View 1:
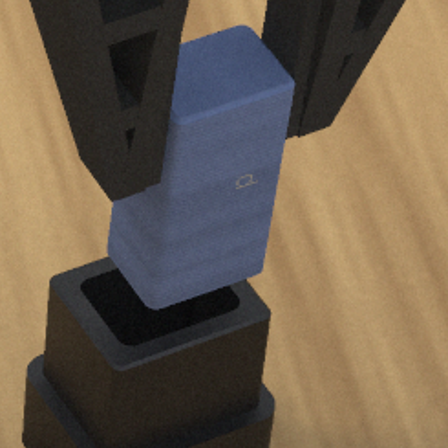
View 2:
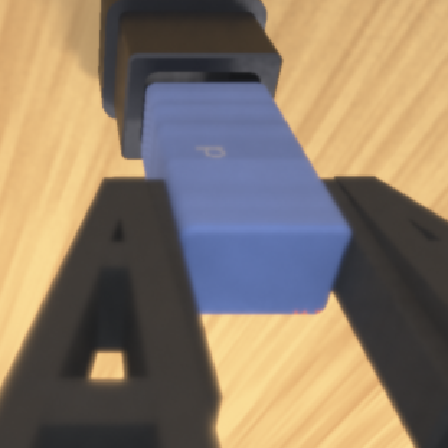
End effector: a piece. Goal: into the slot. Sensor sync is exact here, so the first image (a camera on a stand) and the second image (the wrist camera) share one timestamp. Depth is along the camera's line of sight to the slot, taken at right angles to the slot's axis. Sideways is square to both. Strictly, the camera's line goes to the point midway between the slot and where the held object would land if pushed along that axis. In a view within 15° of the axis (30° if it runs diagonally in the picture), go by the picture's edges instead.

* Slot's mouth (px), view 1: [160, 294]
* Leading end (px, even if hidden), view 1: [184, 262]
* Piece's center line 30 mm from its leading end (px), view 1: [212, 74]
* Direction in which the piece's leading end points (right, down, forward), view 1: [-0.02, 0.64, 0.77]
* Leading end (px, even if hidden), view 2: [201, 120]
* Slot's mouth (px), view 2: [198, 111]
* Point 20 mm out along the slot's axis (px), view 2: [228, 193]
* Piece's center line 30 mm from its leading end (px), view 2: [256, 272]
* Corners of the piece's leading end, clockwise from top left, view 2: [150, 84], [262, 85], [248, 154], [144, 153]
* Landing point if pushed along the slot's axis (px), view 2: [192, 95]
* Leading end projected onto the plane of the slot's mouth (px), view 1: [179, 304]

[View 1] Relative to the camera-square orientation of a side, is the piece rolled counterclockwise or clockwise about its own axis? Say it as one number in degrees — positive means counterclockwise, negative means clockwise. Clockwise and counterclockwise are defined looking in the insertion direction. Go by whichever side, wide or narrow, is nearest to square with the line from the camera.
+36

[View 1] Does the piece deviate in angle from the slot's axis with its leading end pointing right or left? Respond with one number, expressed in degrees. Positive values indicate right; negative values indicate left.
-2

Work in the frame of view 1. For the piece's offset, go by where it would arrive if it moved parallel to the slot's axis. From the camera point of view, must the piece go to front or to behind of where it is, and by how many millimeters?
To behind, 1.4 mm

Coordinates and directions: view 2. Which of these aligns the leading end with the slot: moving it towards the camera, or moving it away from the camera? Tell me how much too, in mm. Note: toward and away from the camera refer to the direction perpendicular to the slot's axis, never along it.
Away, 2.8 mm

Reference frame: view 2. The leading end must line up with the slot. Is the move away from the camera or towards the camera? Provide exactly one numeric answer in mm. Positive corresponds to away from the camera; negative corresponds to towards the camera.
+2.8
